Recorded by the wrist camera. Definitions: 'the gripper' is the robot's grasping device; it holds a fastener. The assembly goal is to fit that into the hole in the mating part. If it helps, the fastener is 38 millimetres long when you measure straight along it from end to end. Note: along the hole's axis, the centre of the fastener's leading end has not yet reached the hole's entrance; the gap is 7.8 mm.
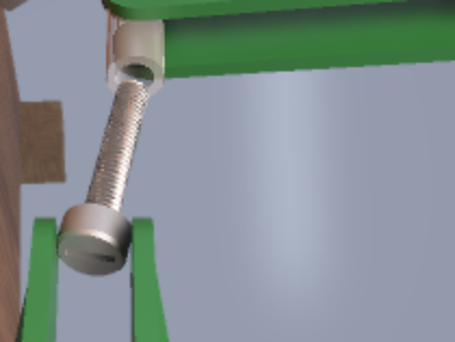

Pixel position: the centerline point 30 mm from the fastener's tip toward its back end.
[100, 215]

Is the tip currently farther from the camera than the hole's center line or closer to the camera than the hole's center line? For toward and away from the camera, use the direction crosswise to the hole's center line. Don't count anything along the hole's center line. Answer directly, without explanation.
closer

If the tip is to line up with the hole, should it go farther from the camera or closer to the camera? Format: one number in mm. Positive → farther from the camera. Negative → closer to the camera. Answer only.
4

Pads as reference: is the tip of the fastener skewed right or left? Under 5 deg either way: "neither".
right

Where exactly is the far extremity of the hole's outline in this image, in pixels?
[135, 92]

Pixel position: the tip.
[133, 91]

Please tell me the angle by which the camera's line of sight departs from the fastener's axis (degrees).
43 deg

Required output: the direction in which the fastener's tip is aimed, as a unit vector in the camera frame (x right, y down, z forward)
[0.19, -0.73, 0.66]

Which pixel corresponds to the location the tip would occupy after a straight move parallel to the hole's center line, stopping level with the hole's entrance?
[133, 62]

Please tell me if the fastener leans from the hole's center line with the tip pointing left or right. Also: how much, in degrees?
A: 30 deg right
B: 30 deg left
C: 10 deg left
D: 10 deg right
D

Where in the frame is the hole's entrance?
[135, 78]
